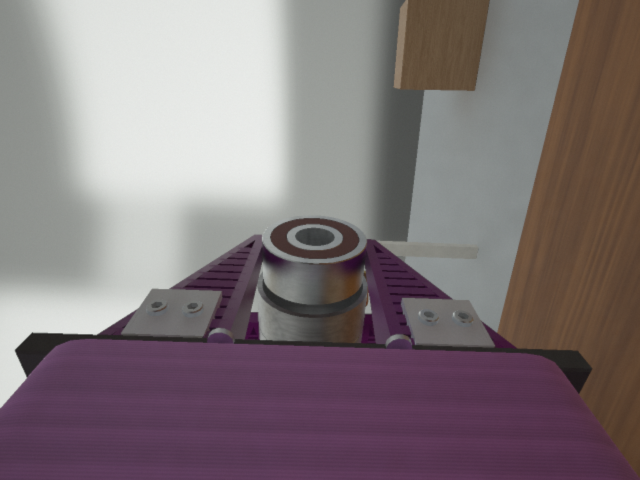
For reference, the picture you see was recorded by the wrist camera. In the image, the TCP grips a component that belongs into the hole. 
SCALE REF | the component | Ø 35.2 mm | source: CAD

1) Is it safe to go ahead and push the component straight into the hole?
Yes. It's lined up and straight, so slide it straight in.
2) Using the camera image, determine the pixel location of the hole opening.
[312, 282]
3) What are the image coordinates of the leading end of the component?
[313, 274]
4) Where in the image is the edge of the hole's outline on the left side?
[262, 280]
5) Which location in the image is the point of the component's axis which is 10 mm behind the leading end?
[314, 249]
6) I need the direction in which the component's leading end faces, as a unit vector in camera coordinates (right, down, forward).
[-0.05, 0.88, 0.47]
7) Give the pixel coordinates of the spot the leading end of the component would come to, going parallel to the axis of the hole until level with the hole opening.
[313, 282]
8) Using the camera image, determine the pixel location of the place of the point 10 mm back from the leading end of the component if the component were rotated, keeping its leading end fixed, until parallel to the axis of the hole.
[314, 249]
